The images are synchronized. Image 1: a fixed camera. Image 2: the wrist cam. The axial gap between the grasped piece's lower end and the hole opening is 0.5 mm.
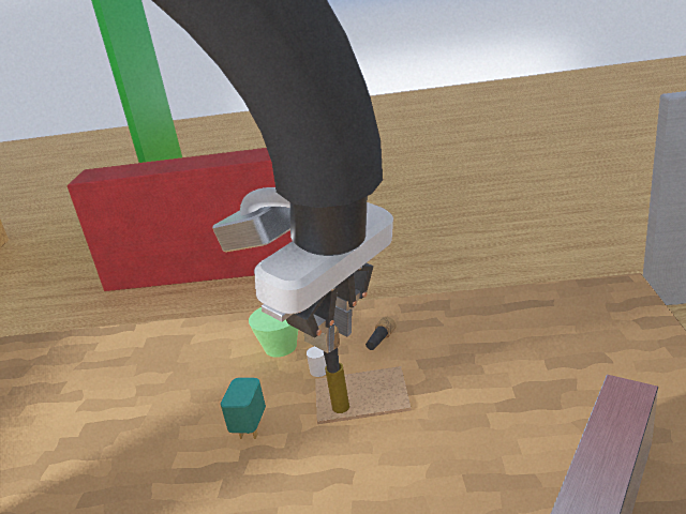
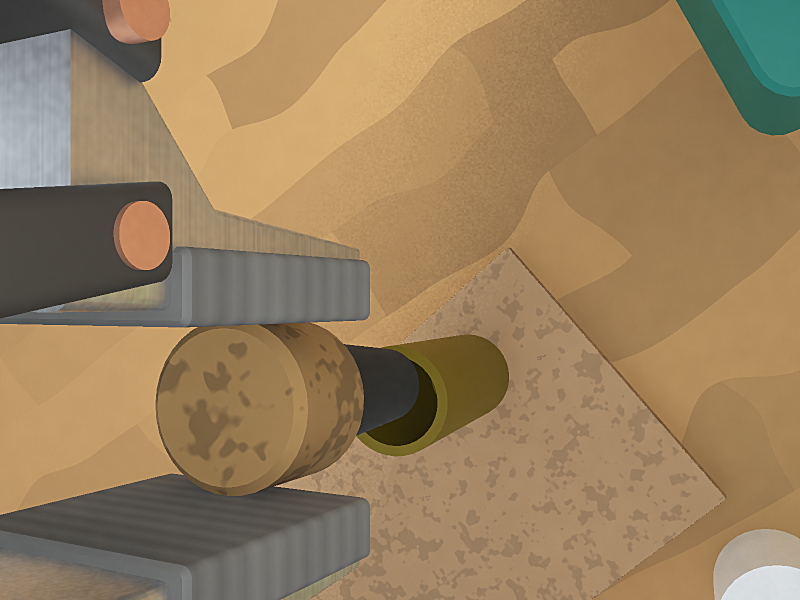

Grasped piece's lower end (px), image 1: [333, 369]
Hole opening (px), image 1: [334, 367]
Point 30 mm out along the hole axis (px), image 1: [329, 338]
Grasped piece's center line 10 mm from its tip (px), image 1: [331, 359]
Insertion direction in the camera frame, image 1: [0.13, 0.88, 0.46]
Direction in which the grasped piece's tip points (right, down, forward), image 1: [0.11, 0.85, 0.52]
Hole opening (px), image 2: [394, 401]
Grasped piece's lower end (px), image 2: [385, 384]
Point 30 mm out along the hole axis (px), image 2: [307, 430]
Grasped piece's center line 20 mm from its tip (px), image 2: [322, 393]
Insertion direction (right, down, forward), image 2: [0.31, 0.00, 0.95]
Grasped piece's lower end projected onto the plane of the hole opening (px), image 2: [386, 384]
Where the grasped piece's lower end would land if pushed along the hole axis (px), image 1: [333, 369]
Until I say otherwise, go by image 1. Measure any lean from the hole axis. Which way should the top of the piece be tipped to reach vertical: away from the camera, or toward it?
away
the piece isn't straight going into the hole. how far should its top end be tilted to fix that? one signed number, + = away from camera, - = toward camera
+4°
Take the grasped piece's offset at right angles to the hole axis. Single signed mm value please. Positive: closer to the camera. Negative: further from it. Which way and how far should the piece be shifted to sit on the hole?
-3
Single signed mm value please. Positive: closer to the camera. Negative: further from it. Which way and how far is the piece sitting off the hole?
3
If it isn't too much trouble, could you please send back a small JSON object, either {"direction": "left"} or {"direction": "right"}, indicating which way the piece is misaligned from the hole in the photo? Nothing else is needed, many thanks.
{"direction": "left"}
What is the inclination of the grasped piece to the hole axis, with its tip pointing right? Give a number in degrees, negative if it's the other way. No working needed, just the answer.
-1
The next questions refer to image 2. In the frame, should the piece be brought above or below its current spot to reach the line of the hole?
Below
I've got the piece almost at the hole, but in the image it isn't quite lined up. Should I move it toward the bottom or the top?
bottom
